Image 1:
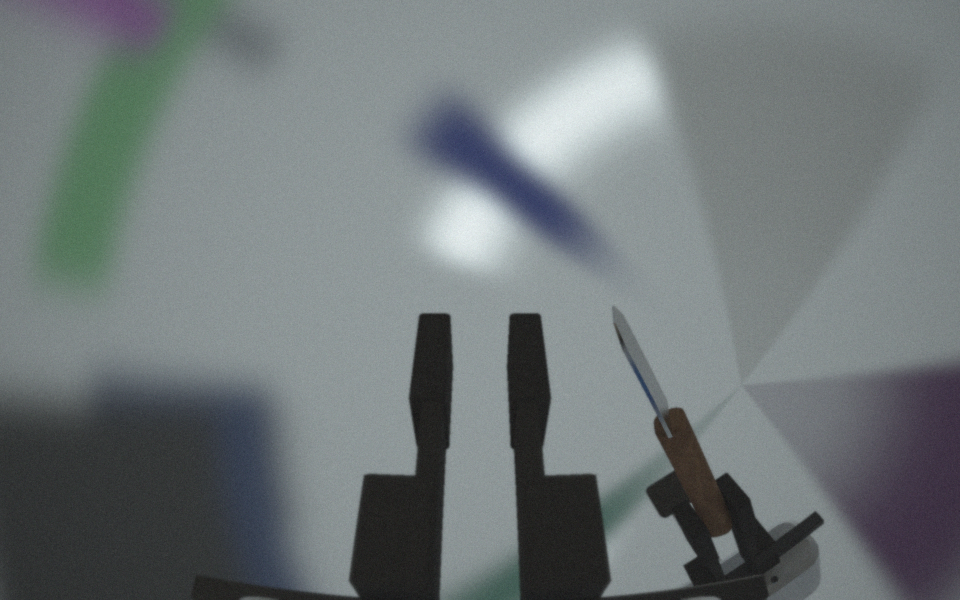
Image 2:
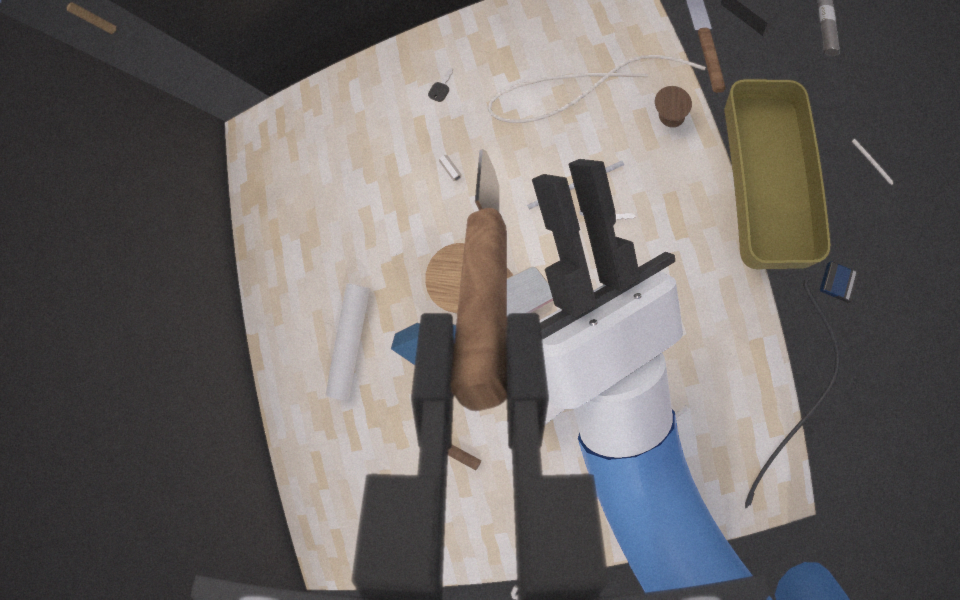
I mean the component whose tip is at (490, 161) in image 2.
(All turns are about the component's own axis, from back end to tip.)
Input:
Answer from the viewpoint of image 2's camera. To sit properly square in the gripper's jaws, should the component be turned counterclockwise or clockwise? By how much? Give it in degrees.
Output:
clockwise, 22°
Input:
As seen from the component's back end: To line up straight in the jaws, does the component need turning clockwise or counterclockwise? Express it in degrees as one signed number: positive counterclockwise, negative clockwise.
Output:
-22
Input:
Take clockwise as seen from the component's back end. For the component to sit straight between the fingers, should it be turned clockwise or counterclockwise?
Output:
clockwise
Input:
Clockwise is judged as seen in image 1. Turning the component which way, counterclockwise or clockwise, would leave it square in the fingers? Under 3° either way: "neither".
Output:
counterclockwise
